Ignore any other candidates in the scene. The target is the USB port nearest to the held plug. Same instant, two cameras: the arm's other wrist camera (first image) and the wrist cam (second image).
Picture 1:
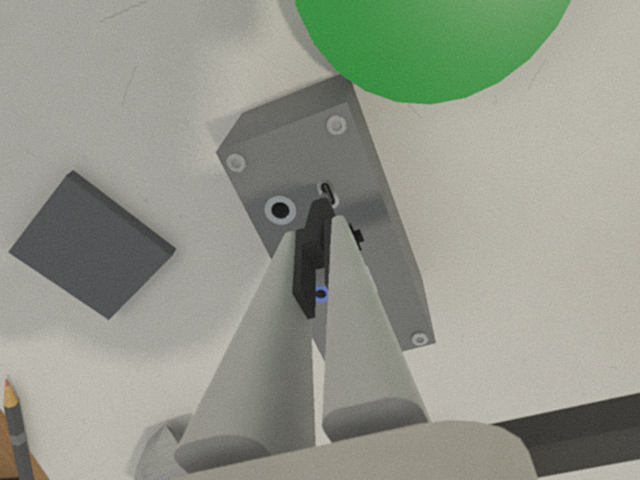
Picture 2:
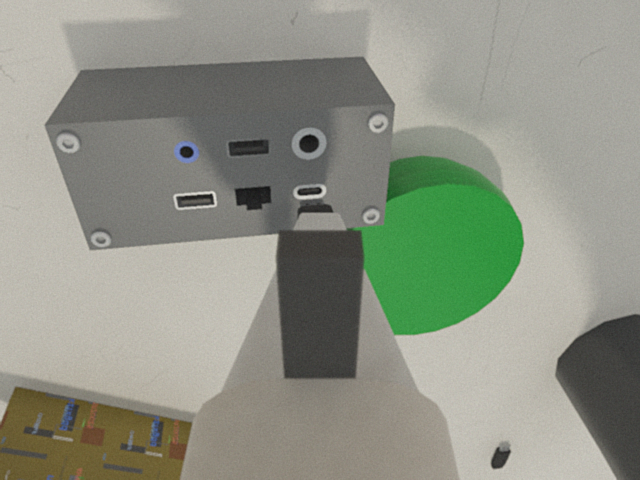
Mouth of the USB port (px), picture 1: (328, 194)
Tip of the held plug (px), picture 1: (327, 203)
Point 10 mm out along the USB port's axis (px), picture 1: (326, 207)
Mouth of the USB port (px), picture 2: (309, 191)
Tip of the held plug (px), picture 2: (311, 202)
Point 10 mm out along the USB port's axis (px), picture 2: (313, 207)
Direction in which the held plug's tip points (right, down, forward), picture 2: [-0.15, -0.55, 0.82]
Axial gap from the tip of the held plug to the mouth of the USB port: 7 mm
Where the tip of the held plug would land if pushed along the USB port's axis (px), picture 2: (309, 191)
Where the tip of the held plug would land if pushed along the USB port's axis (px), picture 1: (328, 194)
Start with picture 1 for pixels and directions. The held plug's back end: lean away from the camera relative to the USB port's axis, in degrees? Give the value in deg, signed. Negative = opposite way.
2
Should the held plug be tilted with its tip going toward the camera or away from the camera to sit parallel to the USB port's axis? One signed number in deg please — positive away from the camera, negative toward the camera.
2
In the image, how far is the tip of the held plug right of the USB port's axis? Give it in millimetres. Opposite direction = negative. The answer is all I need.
0
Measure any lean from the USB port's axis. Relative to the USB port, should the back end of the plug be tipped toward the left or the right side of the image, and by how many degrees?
Toward the right side, 3 degrees
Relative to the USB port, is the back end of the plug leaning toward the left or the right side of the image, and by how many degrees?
Toward the left side, 3 degrees
